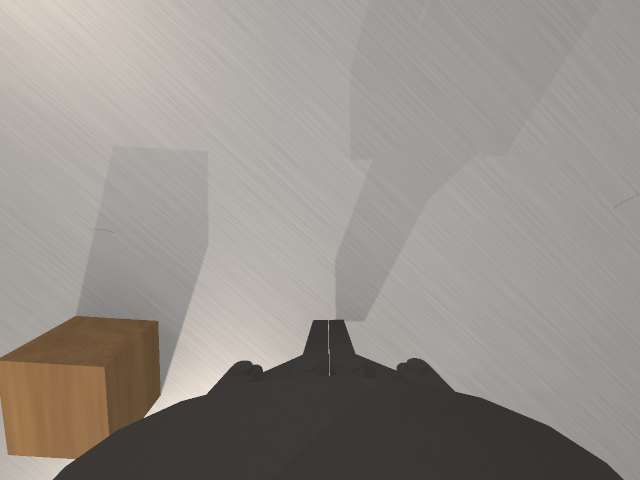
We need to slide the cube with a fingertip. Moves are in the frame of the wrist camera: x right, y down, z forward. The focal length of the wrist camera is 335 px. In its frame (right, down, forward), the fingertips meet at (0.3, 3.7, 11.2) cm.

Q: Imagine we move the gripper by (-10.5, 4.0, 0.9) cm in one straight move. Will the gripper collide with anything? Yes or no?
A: Yes

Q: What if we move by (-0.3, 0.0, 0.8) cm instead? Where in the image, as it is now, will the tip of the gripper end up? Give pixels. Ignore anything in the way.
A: (320, 344)

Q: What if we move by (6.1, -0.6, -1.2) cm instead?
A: (533, 346)

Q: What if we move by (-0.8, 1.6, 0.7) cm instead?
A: (306, 391)
